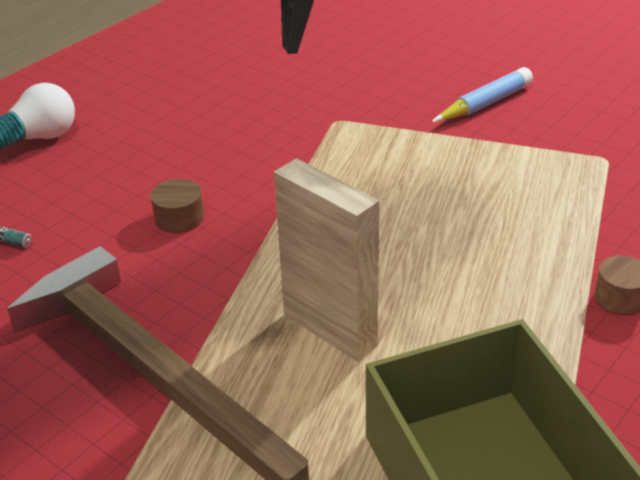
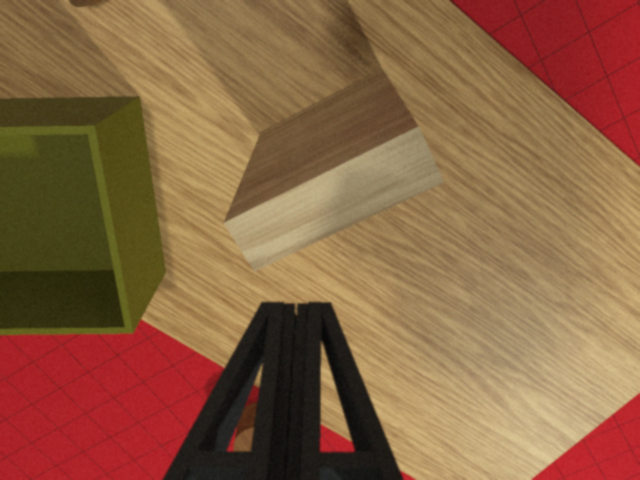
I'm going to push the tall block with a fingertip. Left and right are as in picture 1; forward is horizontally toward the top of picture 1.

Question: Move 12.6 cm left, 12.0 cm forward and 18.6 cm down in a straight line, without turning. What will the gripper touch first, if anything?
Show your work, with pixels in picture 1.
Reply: Path of the gripper's tip: [289, 50] to [132, 209]
Height above the table: 20.8 cm to 2.2 cm
Nothing is in the way.
Answer: Nothing
